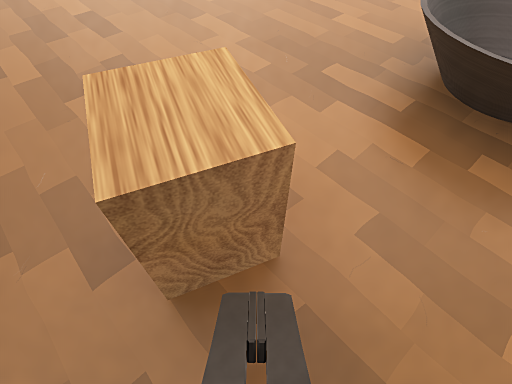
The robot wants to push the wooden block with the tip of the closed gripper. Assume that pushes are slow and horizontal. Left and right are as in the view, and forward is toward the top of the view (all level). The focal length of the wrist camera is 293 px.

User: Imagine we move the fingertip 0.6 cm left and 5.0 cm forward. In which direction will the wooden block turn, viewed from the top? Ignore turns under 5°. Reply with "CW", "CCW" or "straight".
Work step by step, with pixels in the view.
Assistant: The push goes from (256, 300) to (240, 162).
In the view, it goes mostly up.
The center of mass is at (195, 179).
The push's line passes right of the center of mass.
Pushing up, right of the center of mass, turns it counterclockwise.
Answer: CCW

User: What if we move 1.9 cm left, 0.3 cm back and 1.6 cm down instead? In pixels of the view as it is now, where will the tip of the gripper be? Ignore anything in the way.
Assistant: (194, 328)

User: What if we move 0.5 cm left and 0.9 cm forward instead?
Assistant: (239, 266)

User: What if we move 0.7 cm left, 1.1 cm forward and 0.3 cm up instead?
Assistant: (231, 256)
